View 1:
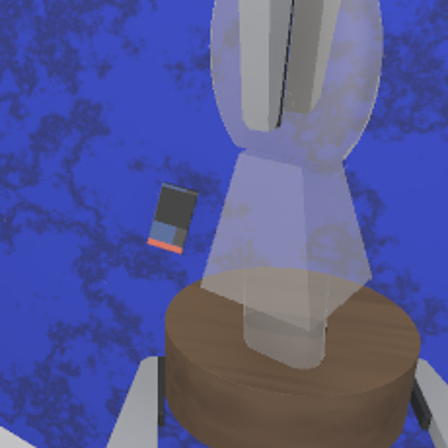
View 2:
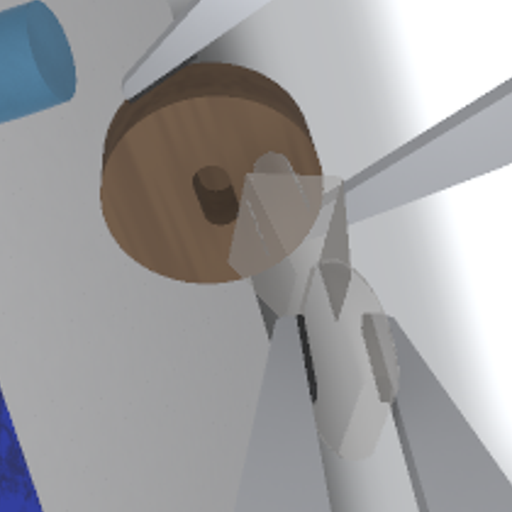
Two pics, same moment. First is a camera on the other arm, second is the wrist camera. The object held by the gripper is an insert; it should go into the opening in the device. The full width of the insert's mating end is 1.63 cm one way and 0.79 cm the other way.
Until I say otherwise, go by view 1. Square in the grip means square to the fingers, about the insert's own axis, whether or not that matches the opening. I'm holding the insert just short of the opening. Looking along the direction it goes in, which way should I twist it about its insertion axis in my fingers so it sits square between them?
Counterclockwise

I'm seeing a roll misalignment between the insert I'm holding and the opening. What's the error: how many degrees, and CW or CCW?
26° CW

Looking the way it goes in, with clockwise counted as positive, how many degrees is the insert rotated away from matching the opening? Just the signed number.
+26

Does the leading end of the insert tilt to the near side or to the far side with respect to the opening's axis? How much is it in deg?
5° to the far side

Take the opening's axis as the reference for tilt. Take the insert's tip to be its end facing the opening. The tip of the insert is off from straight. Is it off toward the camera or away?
away

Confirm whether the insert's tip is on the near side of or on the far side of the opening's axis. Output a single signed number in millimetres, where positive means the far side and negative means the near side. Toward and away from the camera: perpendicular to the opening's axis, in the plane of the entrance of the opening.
-12.2

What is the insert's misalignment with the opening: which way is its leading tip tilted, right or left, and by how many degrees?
Right, 3 degrees

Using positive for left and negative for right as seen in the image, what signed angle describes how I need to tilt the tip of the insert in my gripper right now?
3°

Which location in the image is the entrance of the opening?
[285, 324]

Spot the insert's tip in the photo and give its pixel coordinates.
[282, 348]

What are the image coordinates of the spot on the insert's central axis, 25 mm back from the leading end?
[285, 237]

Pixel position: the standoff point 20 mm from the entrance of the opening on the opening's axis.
[294, 238]

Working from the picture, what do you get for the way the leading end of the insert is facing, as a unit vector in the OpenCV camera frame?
[0.13, 0.85, 0.51]

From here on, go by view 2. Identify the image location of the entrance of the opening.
[216, 196]

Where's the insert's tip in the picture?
[267, 181]

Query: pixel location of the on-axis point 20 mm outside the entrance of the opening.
[223, 246]

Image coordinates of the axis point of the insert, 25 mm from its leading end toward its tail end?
[295, 247]

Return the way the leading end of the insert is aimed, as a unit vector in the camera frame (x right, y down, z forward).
[-0.06, -0.56, 0.82]

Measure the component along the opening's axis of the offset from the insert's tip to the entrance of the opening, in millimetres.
1.7

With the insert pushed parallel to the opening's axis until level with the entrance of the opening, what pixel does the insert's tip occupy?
[266, 177]

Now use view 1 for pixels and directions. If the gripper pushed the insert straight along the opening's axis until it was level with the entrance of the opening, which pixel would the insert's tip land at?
[282, 356]

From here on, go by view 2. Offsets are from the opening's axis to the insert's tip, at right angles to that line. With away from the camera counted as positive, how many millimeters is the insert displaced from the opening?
-2.5 mm

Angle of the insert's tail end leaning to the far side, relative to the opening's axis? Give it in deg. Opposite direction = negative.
2
